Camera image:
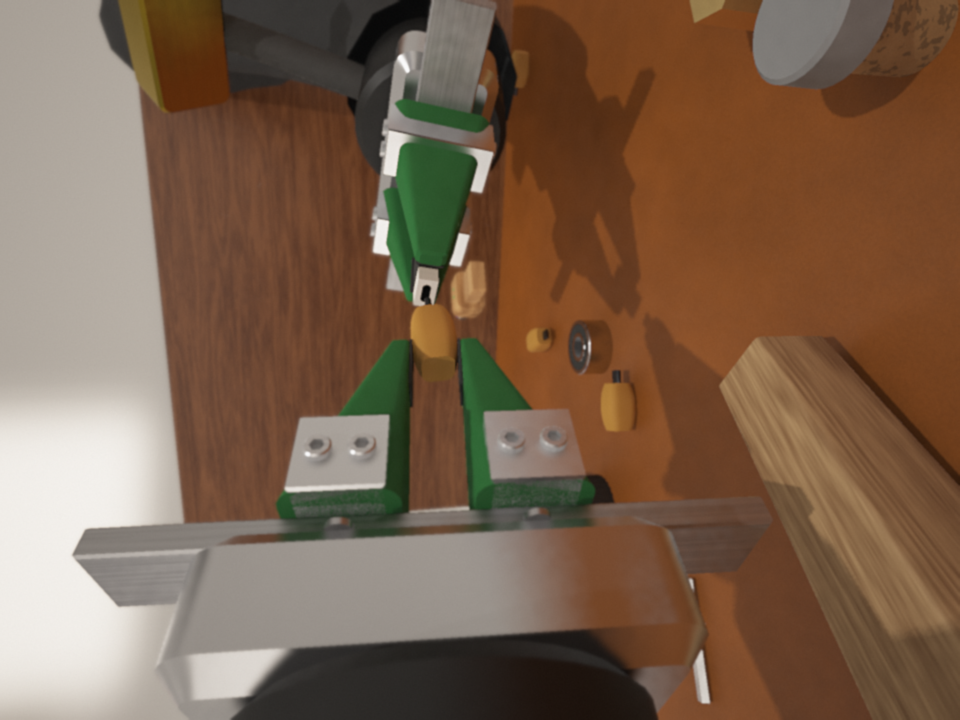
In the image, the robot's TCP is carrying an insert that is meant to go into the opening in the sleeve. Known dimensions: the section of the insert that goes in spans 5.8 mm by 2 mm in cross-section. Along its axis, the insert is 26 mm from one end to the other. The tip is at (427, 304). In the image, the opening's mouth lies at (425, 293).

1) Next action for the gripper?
Tilt the insert's rear end 6 degrees left and 5 degrees closer to the camera, pivoting on its tip. Turn it 11 degrees clockwise, as seen from its rear end. Move the insert 1 mm left and 2 mm farther from the camera. Then guide it straight in.
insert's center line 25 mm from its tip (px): (438, 367)
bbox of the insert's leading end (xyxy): [424, 296, 431, 311]
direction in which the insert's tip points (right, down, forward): [-0.17, -0.73, 0.66]
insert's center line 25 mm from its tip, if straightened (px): (428, 361)
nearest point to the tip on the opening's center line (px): (425, 308)
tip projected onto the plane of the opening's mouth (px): (427, 289)
